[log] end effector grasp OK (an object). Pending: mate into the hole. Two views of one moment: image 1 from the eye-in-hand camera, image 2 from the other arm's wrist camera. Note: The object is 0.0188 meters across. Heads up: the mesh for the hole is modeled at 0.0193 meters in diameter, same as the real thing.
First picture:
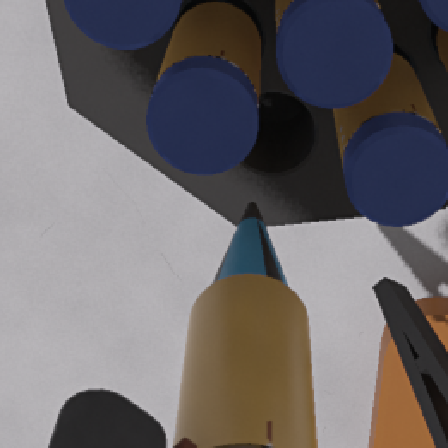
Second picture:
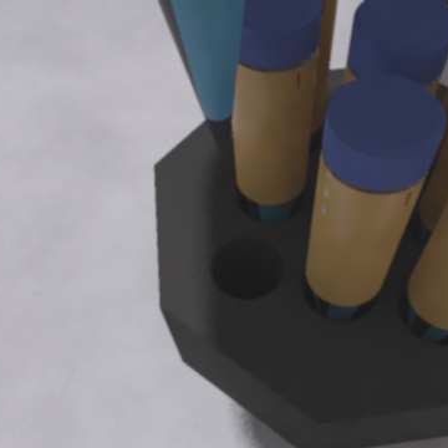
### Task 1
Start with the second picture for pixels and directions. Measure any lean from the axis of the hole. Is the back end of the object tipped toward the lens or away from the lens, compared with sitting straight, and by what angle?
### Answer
Toward the lens, 2°
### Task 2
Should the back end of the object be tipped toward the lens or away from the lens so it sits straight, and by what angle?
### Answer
Away from the lens, 2°
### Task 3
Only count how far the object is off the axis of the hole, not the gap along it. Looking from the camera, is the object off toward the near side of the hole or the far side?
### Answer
Far side
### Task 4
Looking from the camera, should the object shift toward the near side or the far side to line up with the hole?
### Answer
Near side
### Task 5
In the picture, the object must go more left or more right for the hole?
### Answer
More right
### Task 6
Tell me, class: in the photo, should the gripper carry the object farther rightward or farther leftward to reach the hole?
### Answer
It should carry it farther rightward.
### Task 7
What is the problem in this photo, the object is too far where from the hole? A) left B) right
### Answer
A
